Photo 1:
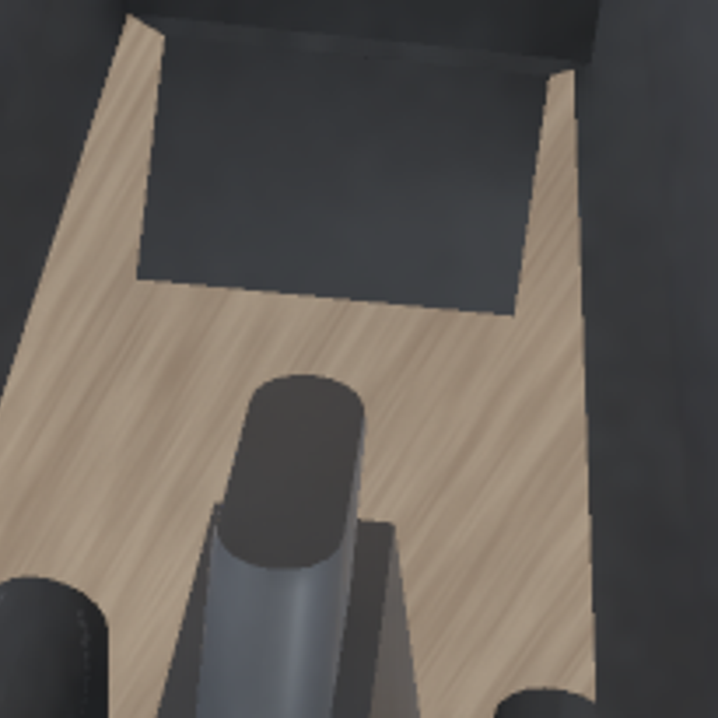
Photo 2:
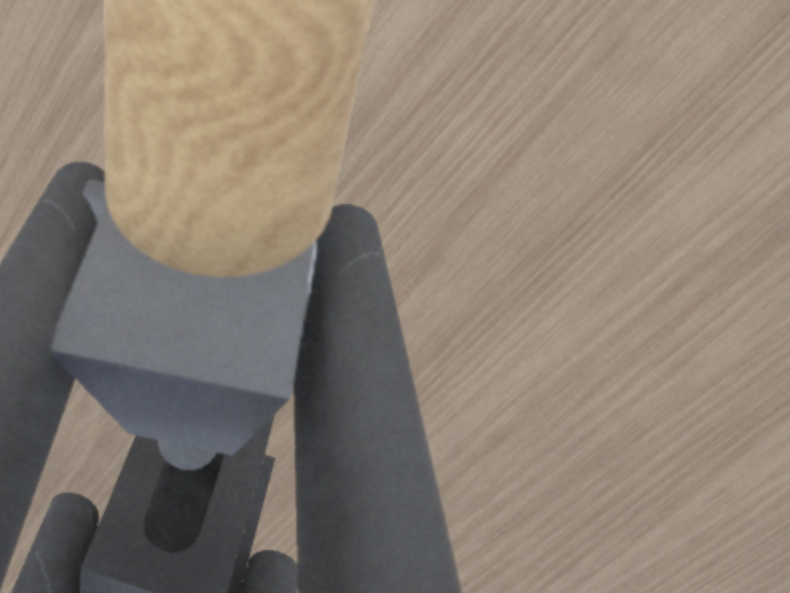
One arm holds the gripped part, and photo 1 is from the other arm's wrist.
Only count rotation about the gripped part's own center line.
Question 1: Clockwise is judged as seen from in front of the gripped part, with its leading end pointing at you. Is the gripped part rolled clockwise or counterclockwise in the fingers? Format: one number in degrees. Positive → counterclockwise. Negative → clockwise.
5
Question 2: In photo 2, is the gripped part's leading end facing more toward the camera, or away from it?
away
